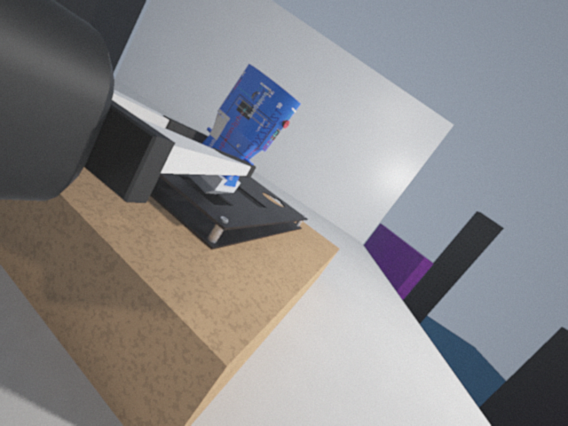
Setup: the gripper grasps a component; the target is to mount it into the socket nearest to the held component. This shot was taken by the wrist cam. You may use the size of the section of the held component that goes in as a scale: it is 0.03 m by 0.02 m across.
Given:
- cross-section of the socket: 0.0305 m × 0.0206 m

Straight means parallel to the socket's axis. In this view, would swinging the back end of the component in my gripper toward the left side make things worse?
No
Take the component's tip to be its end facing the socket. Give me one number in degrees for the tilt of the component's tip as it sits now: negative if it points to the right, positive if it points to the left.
+5°
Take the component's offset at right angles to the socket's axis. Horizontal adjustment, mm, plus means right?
3.8 mm
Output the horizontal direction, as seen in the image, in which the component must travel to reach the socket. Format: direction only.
right
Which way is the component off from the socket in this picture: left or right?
left
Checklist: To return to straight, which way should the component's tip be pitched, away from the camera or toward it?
The tip should be pitched 4° toward the camera.
